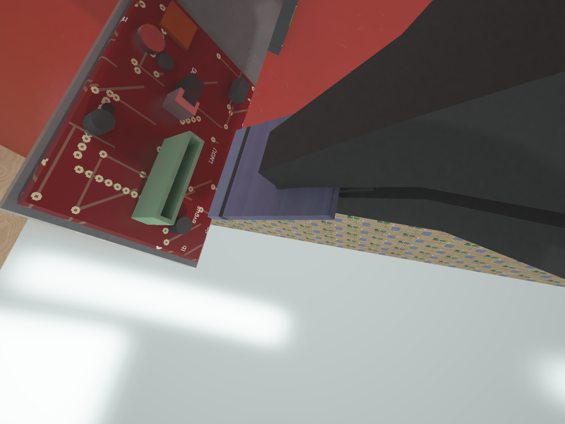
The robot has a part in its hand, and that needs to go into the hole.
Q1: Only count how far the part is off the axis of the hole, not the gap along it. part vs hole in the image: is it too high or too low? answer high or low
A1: low
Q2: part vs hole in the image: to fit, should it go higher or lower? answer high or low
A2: high
